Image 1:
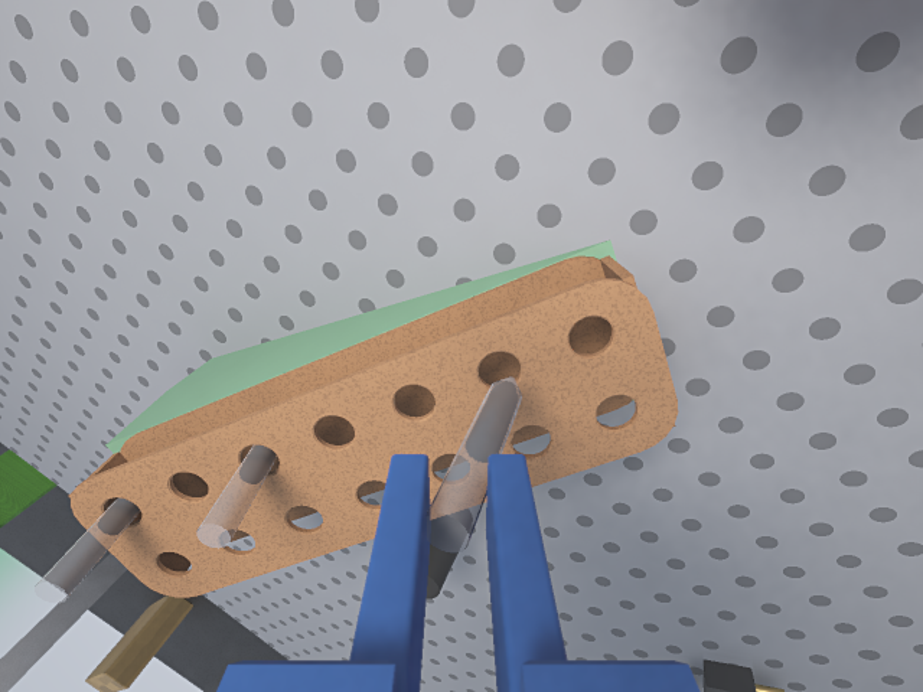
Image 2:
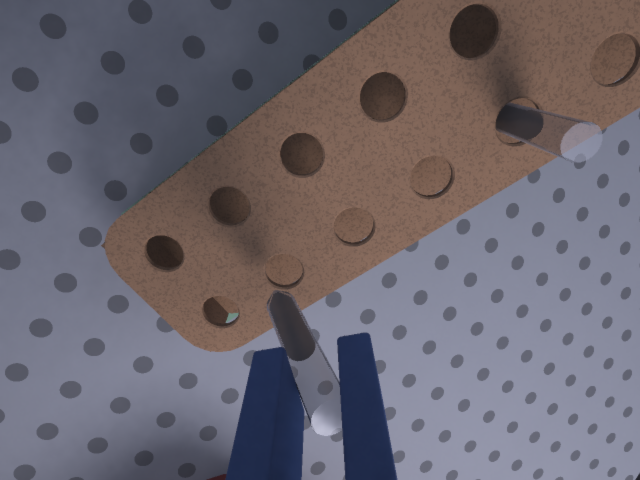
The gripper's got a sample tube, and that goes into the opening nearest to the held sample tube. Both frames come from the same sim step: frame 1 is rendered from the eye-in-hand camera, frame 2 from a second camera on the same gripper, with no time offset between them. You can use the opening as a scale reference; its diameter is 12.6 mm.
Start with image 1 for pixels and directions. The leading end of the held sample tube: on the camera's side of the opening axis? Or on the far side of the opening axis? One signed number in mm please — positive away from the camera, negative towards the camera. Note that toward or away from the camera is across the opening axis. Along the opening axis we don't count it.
-1.6
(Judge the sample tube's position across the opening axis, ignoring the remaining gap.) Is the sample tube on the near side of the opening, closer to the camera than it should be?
Yes
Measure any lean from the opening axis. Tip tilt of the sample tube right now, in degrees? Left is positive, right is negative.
-18°
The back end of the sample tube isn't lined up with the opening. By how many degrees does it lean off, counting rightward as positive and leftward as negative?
-18°
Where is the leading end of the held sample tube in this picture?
(511, 380)
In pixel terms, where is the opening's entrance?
(500, 371)
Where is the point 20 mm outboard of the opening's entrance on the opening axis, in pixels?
(506, 409)
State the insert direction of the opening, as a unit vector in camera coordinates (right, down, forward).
[0.00, -0.41, 0.91]
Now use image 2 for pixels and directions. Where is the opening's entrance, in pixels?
(283, 271)
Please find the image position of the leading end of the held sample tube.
(275, 292)
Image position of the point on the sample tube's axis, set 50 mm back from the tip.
(325, 402)
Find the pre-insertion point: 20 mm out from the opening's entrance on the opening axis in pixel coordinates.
(277, 305)
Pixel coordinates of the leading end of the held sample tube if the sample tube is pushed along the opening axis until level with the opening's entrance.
(278, 278)
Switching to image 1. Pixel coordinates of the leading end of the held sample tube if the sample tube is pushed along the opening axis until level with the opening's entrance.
(508, 365)
